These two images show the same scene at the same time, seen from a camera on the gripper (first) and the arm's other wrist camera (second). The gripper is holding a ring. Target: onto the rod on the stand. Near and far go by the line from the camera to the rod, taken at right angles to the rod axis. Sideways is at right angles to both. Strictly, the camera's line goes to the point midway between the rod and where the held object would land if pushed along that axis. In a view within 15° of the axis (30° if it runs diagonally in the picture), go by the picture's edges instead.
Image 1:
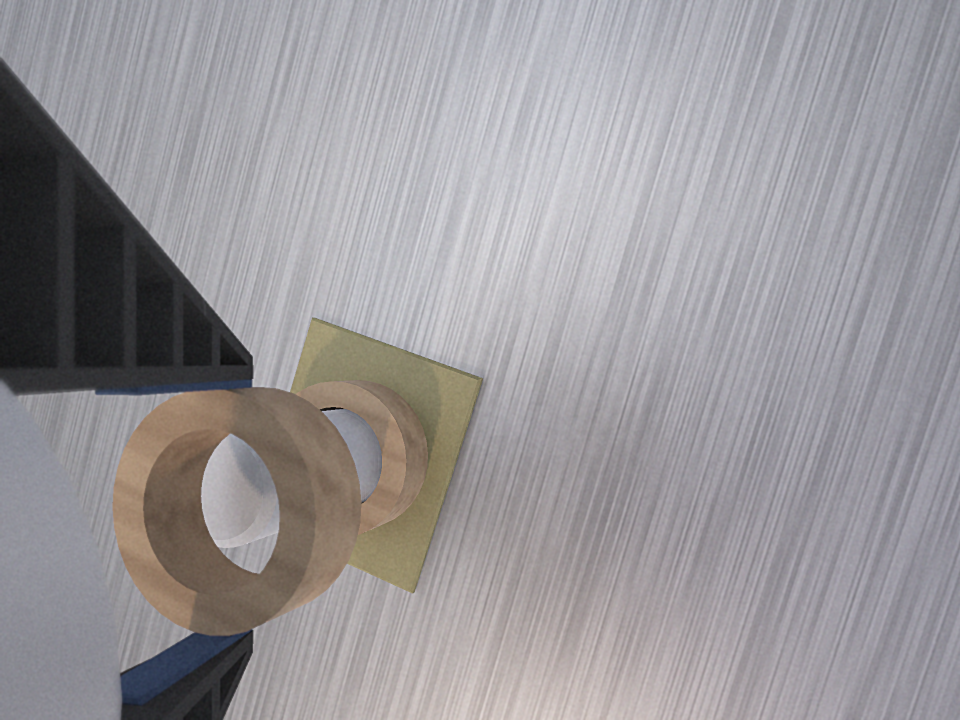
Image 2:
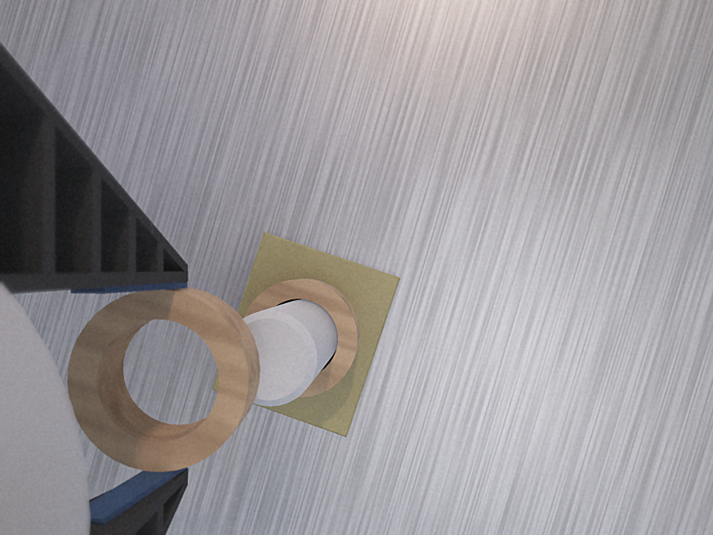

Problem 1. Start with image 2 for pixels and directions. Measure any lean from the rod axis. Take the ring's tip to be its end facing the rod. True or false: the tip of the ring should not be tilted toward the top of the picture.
True

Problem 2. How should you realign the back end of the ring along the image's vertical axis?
Tilt it up

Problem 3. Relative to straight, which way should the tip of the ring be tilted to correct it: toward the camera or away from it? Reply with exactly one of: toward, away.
toward

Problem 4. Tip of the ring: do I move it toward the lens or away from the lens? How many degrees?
Toward the lens, 2.0°

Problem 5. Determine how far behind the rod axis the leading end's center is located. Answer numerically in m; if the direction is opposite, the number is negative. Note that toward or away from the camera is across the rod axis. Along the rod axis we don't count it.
0.017

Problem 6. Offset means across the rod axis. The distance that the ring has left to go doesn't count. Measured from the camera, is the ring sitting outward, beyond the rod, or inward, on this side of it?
Outward
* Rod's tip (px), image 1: (217, 486)
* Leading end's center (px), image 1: (262, 498)
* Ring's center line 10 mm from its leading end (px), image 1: (228, 507)
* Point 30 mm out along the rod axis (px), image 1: (111, 511)
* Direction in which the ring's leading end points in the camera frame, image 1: [0.35, 0.01, 0.93]
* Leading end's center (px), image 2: (178, 369)
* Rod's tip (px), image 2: (268, 359)
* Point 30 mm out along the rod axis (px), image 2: (239, 379)
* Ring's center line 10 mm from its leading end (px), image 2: (165, 376)
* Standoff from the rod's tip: 0.014 m
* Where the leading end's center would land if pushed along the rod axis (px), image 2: (196, 361)
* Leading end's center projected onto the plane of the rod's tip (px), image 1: (301, 488)

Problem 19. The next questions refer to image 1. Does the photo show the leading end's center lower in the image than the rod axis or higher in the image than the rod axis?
Lower

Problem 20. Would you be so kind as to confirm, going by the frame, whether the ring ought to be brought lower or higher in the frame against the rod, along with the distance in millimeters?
Higher, 4 mm
